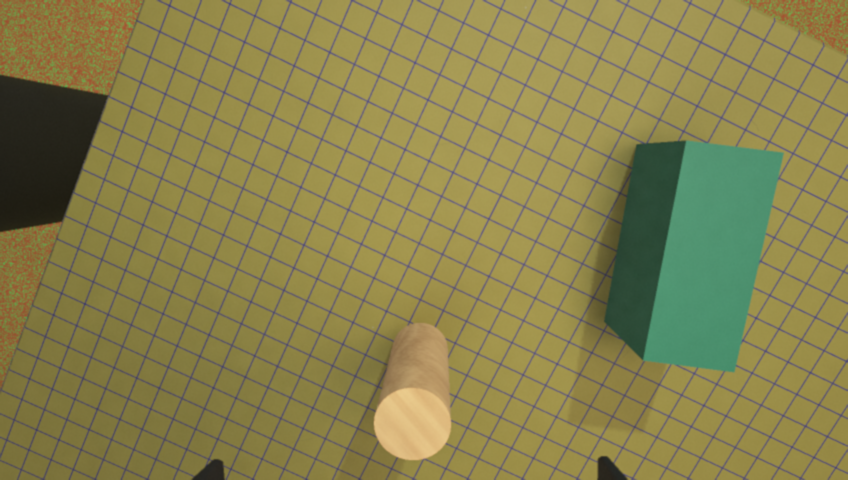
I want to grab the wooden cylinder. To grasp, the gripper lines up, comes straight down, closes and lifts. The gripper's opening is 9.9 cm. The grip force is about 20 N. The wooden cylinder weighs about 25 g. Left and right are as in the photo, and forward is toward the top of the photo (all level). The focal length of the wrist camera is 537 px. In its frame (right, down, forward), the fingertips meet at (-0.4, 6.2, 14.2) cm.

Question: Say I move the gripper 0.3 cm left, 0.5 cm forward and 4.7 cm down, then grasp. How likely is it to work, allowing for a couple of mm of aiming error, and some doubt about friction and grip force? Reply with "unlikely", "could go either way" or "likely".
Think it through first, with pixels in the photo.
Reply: Open fingertips: (266, 385) and (549, 381)
Their height above the table: 7.2 cm
Way in: clear.
The fingers overlap it by 0.3 cm from their tips.
They only catch its edge, so the first finger pushes it aside.
Answer: unlikely

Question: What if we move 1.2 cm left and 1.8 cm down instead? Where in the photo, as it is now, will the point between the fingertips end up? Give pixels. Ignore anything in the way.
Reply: (371, 437)

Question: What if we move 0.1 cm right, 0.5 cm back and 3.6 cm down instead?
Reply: (417, 423)

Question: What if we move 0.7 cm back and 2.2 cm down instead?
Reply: (412, 452)

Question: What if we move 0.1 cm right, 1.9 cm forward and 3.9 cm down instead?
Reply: (417, 351)

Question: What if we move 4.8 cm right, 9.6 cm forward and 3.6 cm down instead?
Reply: (572, 111)

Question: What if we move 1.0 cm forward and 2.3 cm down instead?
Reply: (412, 398)
